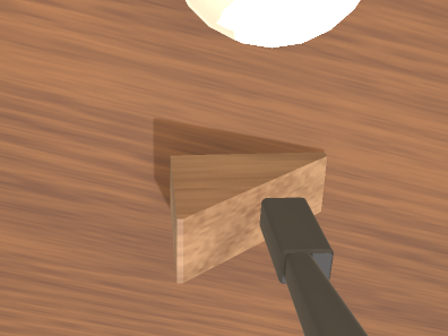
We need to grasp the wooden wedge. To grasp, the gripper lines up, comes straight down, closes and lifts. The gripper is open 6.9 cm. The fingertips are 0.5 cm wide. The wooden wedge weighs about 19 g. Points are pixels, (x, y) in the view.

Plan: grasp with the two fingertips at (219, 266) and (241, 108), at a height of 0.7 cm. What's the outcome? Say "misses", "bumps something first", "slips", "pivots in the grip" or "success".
success
